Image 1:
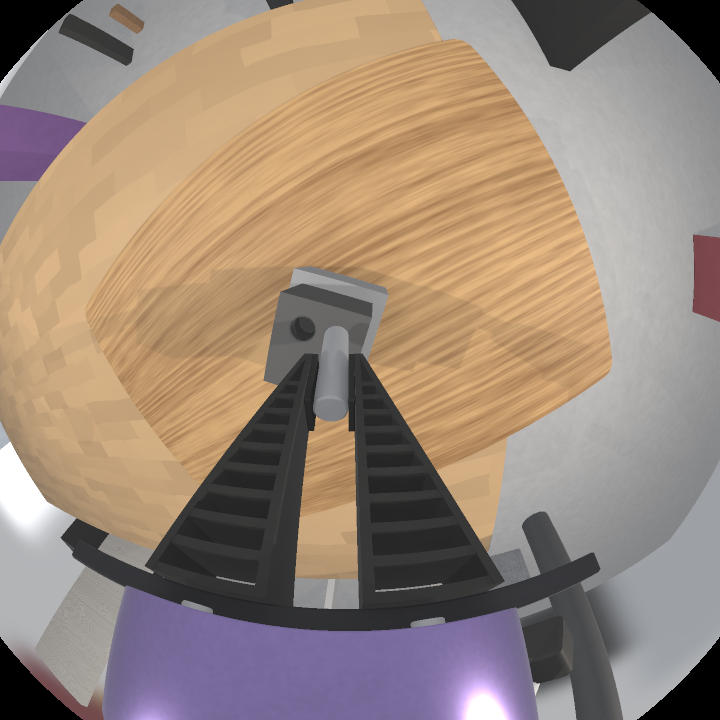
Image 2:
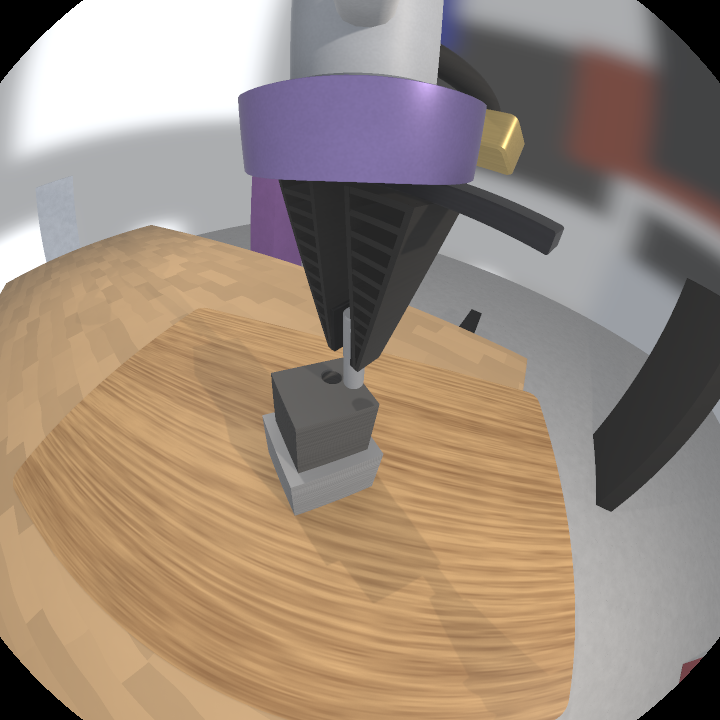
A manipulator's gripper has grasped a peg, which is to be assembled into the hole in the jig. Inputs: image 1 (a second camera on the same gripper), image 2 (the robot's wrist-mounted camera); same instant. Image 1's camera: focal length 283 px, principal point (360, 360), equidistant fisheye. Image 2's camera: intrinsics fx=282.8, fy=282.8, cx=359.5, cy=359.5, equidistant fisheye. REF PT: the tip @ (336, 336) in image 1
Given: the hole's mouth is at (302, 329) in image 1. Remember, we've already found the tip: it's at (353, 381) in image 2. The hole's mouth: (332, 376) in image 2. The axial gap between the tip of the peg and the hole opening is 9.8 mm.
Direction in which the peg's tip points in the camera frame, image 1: [-0.03, -0.54, 0.84]
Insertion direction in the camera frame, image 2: [-0.13, 0.79, 0.59]
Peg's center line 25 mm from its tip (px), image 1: (334, 364)
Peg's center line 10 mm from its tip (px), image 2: (353, 371)
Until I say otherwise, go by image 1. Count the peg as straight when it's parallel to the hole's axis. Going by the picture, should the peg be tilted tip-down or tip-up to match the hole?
tip-down
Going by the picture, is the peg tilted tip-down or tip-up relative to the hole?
tip-up
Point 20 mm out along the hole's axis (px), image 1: (292, 340)
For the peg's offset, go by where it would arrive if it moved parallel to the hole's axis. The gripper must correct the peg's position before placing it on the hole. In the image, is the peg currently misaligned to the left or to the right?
To the right
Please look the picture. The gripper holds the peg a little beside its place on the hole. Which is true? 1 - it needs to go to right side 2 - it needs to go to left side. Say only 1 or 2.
2
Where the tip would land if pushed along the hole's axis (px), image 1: (339, 331)
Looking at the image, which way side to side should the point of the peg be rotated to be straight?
Right
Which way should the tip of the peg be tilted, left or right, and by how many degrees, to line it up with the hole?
Right, 4.7 degrees
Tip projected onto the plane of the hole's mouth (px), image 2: (351, 393)
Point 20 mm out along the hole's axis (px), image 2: (334, 351)
